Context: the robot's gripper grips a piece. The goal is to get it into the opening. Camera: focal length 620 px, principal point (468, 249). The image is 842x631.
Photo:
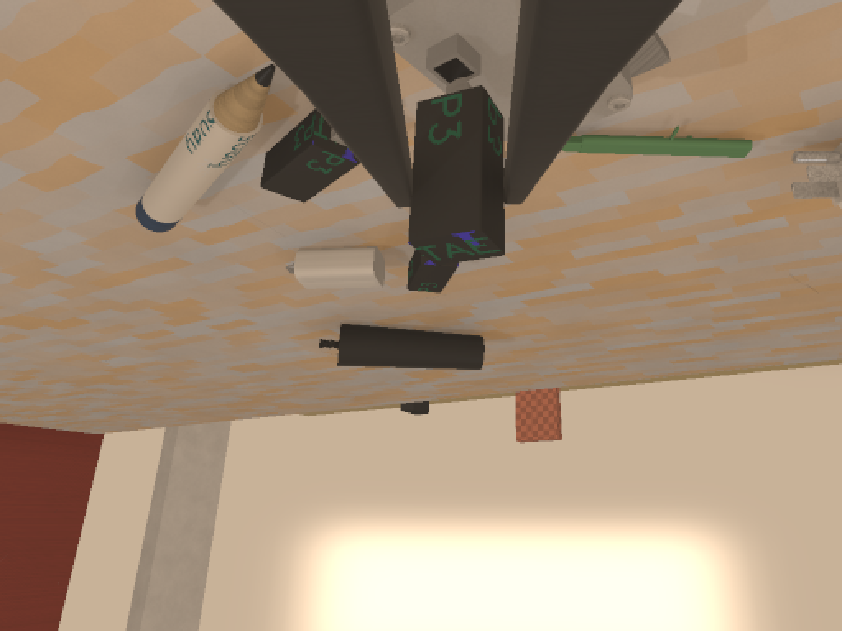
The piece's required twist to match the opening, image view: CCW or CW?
CCW
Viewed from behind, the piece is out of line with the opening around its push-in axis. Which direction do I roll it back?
Counterclockwise
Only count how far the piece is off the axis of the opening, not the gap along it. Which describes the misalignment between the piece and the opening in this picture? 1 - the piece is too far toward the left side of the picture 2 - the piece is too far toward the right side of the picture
2
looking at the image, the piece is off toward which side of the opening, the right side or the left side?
the right side
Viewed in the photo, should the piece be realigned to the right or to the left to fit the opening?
Left
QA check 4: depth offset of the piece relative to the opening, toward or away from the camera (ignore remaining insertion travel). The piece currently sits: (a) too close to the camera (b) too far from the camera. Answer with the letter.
b
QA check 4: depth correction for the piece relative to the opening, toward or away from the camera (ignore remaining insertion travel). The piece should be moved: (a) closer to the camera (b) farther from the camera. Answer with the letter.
a
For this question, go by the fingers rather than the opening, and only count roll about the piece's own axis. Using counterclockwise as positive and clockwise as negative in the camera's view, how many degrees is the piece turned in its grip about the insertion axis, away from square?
+23°
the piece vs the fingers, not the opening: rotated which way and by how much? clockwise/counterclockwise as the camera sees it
counterclockwise, 23°
